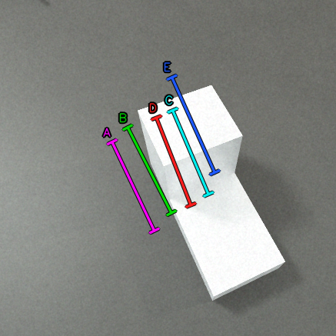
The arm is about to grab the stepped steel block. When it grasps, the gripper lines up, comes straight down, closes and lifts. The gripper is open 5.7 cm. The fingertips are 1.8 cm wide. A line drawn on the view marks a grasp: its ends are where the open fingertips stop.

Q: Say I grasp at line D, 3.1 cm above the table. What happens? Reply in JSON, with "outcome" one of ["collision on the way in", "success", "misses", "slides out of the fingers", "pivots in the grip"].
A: {"outcome": "success"}
